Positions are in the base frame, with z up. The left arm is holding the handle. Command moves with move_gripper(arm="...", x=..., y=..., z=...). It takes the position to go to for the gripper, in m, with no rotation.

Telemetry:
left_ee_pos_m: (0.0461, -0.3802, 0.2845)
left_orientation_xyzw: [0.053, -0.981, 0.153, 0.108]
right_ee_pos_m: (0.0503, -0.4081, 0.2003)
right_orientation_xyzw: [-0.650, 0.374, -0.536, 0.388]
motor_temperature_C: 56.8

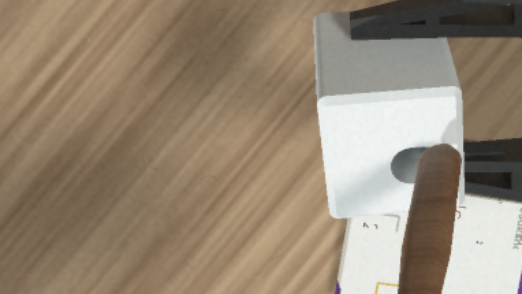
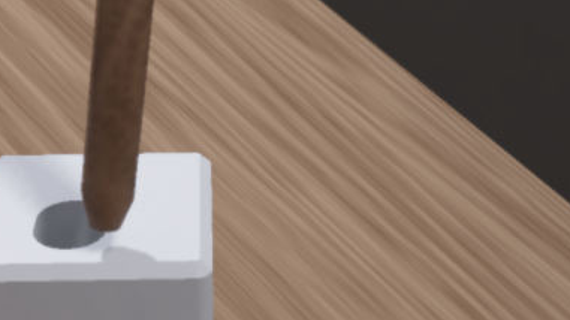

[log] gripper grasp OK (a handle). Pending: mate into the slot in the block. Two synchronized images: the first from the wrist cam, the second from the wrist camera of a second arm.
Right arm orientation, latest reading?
[-0.650, 0.374, -0.536, 0.388]

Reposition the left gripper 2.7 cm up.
move_gripper(arm="left", x=0.0461, y=-0.3802, z=0.3115)
